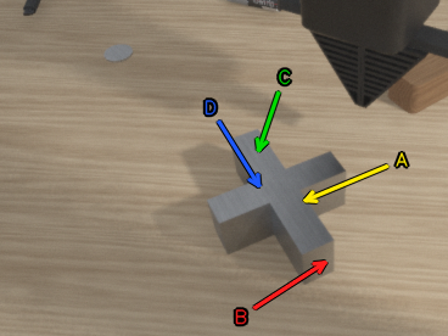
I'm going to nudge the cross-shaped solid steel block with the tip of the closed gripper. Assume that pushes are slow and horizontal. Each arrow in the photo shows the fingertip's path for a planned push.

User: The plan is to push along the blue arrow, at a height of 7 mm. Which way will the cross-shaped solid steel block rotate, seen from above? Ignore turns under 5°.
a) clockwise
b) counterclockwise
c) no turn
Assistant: c
